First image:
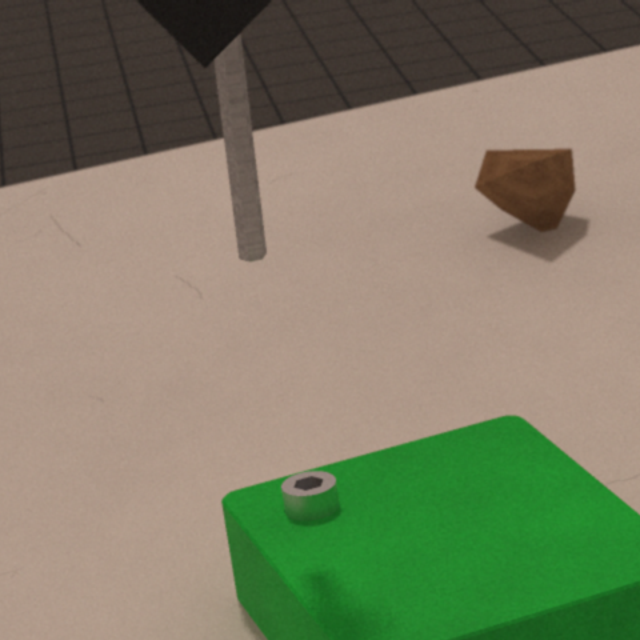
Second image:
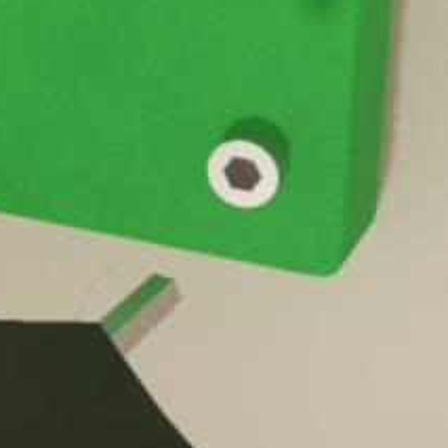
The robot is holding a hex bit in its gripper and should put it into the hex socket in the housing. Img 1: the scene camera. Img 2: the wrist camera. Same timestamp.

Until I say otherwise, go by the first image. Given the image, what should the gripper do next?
Roll the hex bit 4 degrees counterclockwise, as seen from its tail end. Shift the hex bit 0.31 cm right and 0.10 cm to the far side. Then guide it straight in.
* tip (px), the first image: x=253, y=257
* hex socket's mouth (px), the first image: x=308, y=483
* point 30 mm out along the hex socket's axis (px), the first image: x=281, y=295
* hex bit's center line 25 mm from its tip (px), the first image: x=232, y=88
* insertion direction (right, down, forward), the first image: [0.12, 0.91, 0.39]
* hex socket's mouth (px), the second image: x=242, y=174
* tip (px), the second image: x=162, y=292
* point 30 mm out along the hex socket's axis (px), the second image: x=153, y=261
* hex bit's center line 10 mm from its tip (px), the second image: x=123, y=327
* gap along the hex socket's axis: 3.67 cm
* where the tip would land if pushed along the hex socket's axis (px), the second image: x=270, y=178
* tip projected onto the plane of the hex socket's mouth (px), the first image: x=287, y=489
